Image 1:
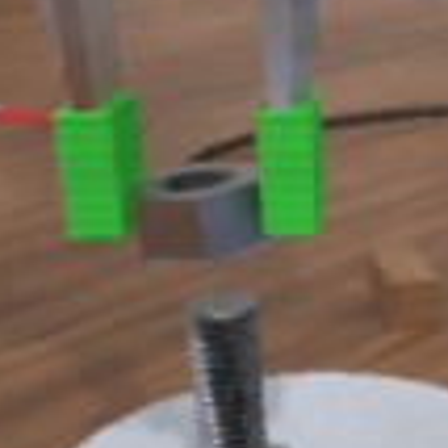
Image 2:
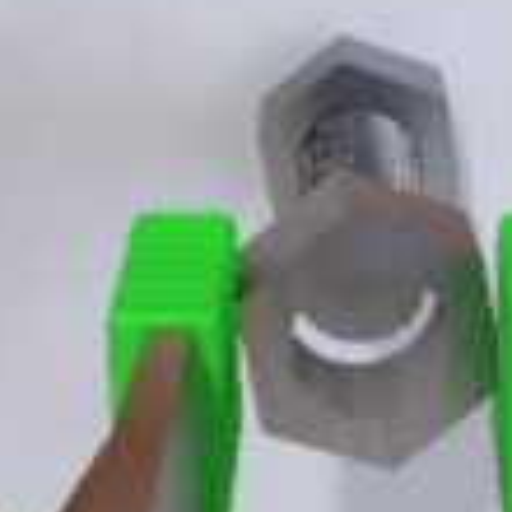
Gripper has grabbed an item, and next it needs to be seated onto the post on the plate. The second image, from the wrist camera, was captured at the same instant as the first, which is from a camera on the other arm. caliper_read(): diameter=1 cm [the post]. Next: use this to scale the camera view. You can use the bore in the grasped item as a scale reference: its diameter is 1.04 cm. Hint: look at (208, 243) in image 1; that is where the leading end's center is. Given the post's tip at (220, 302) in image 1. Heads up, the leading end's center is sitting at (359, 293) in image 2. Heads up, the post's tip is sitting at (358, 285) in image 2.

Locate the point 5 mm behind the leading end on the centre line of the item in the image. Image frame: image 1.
(201, 206)
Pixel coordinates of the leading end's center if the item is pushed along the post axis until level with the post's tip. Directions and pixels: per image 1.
(215, 312)
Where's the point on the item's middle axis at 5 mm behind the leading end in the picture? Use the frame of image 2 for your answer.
(366, 323)
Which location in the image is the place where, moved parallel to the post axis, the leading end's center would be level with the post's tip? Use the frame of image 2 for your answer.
(360, 238)
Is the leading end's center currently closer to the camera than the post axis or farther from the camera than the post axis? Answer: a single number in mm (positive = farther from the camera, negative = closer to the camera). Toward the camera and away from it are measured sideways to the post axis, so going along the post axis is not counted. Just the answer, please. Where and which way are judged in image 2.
-3.7
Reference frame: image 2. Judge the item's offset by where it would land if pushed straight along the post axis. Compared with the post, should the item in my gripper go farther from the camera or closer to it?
It should go farther from the camera.
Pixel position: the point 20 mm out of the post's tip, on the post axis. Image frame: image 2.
(357, 411)
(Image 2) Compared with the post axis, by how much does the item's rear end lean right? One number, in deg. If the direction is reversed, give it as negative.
5.5
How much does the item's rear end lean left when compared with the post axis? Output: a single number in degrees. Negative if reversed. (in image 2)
-5.5
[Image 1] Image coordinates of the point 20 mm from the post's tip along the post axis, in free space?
(206, 159)
